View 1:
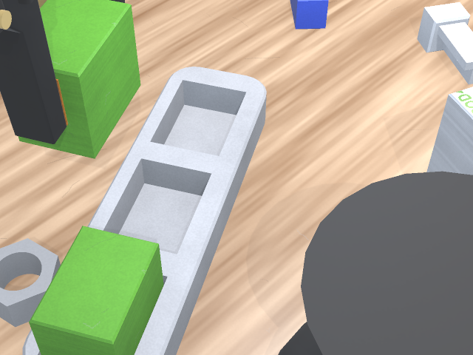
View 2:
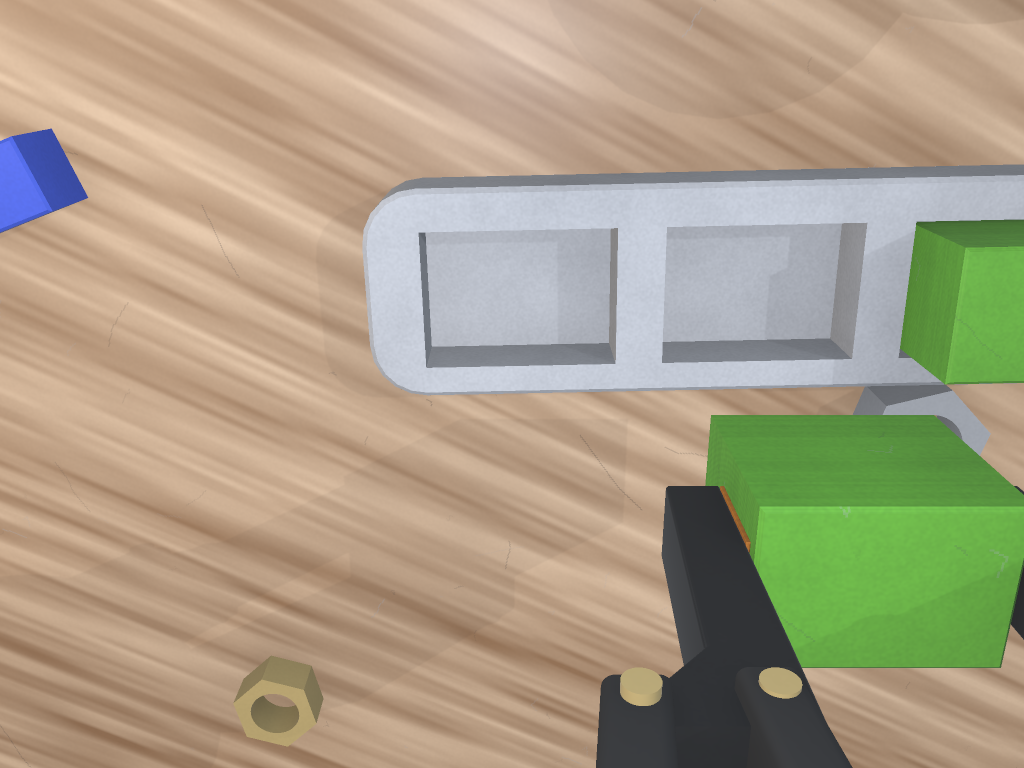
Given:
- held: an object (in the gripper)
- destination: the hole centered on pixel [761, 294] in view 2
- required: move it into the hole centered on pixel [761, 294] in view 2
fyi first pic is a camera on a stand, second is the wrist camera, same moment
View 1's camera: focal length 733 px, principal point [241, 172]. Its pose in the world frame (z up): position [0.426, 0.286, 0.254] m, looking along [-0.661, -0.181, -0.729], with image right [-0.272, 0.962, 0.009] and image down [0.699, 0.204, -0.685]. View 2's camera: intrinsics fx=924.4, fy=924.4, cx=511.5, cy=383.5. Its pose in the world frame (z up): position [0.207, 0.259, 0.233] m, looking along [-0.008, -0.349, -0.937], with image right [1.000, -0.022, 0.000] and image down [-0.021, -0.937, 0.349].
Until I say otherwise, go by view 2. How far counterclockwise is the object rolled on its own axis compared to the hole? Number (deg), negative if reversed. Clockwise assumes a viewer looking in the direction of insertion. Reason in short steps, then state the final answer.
Across its leading end, its midline runs from [708, 483] to [916, 483]
Matched to the hole, that would run from [708, 485] to [916, 481]
So it's rolled about 1° clockwise
=> -1
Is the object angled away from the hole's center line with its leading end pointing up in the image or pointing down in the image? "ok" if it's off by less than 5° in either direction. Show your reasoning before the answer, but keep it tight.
Leading end at [812, 483]
30 mm back along its center line: [873, 573]
If it were straight, that would be at [873, 573]
The difference has a component of 0.0 px down in the image
At about 5.86 px/mm, that's 0.0 / 5.86 = 0.0 mm
Its rear end leans asin(0.0 / 30) = 0° that way
=> ok
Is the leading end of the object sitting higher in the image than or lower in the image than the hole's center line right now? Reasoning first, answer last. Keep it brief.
Leading end at [812, 483], hole at [761, 294]
Gap along the axis ≈ 40.3 mm
Pushed straight in, it lands at [756, 401]
Its miss has a component of 106.8 px down in the image
Scale that way ≈ 4.42 px/mm
Offset = 106.8 / 4.42 = 24.2 mm
=> Lower
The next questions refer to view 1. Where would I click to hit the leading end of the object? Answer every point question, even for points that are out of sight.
[82, 113]
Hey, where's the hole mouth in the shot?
[158, 203]
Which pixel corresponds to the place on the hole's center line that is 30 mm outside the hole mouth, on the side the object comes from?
[151, 147]
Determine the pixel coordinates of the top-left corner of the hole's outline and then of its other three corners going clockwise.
[141, 158], [211, 173], [177, 254], [100, 236]
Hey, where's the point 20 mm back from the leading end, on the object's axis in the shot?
[73, 67]
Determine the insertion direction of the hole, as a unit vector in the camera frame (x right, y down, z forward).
[-0.01, 0.68, 0.73]
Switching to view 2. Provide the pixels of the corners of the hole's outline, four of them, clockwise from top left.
[666, 227], [867, 222], [852, 359], [661, 363]
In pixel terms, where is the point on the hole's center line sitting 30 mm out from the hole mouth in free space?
[803, 337]
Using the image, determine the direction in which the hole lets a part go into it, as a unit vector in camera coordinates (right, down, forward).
[0.00, -0.35, 0.94]
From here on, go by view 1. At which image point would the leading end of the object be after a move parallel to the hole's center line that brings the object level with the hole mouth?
[98, 191]
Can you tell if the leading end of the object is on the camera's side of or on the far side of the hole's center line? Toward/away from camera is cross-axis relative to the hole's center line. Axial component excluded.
Far side
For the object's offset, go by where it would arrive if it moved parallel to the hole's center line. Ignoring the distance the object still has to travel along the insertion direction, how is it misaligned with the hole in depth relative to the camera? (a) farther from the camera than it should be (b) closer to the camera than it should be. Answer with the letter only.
a
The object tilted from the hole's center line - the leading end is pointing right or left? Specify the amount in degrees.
0°
